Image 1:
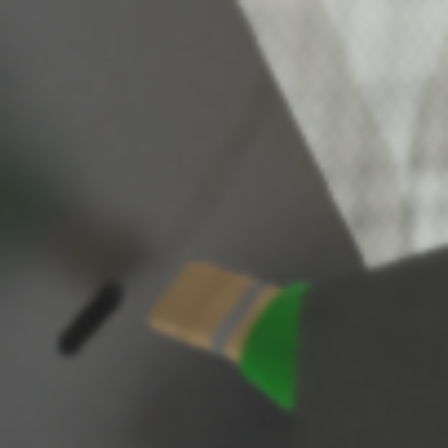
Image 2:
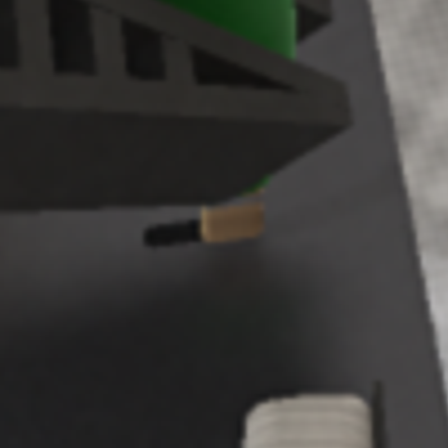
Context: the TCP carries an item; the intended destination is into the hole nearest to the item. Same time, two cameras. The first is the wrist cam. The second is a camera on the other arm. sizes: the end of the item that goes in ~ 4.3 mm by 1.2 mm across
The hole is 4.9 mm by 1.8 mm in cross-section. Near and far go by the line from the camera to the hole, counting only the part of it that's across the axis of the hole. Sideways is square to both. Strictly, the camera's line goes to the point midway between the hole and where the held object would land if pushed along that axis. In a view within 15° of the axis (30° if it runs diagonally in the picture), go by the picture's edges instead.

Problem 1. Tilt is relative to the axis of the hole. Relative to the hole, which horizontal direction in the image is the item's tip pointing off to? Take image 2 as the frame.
Left

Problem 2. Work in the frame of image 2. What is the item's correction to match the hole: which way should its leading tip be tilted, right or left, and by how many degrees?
Right, 2 degrees

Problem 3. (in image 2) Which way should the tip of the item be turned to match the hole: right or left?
Right

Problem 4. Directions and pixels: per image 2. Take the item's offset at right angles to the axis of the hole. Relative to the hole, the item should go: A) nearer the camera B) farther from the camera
B

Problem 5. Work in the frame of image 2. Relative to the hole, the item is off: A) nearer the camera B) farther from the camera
A

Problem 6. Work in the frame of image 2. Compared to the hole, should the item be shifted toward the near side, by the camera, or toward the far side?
Toward the far side, 1.5 mm.

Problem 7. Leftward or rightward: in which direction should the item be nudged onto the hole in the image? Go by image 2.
Leftward

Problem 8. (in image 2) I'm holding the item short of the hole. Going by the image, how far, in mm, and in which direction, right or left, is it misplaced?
4.0 mm, right

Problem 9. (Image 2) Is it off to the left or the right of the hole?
right

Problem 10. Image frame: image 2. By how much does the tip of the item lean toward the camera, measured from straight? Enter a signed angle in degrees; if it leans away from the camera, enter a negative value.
3°

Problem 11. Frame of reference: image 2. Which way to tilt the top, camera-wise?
Toward the camera.

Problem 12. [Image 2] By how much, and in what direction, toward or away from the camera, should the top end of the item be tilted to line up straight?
3° toward the camera
